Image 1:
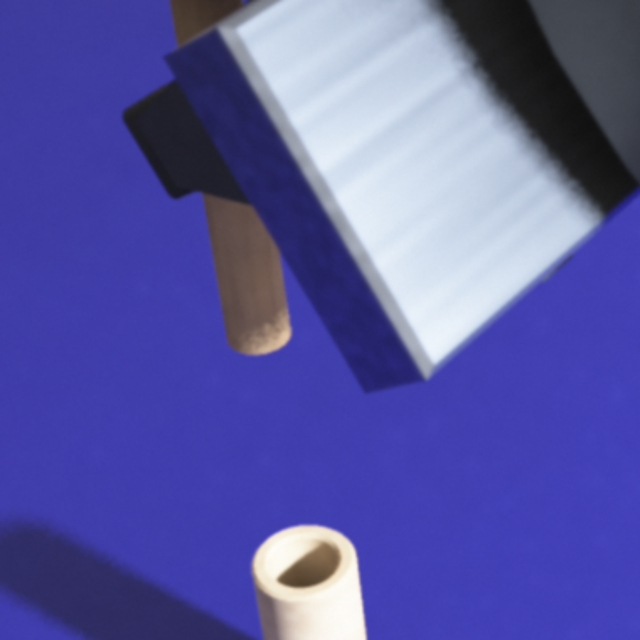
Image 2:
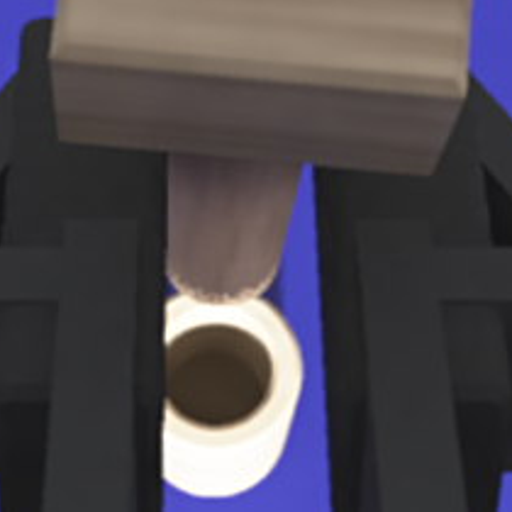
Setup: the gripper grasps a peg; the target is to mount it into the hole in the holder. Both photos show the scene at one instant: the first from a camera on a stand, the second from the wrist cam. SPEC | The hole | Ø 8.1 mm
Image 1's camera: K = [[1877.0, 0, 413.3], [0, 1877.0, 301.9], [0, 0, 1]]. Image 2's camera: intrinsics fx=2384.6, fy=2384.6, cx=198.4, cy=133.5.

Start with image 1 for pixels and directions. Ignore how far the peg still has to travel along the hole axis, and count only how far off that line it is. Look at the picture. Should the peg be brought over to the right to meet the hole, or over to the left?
right
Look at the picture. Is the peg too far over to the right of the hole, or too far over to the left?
left
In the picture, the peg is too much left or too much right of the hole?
Too much left
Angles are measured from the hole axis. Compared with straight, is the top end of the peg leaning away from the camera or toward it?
Away
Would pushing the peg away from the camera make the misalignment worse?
Yes
